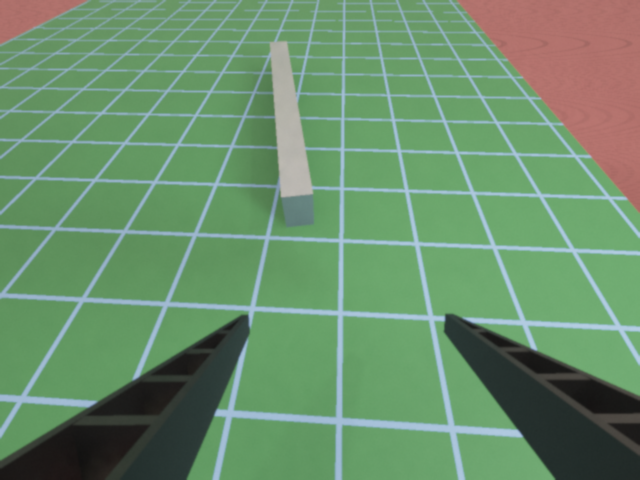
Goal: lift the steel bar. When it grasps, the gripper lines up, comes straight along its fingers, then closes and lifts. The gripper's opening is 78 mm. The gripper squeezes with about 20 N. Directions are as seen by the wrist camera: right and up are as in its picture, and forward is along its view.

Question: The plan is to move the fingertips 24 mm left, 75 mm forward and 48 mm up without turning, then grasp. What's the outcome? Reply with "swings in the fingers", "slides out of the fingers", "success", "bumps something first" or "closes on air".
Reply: swings in the fingers

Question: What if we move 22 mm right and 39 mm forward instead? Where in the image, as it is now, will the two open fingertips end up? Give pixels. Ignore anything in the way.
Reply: (308, 301) and (451, 300)
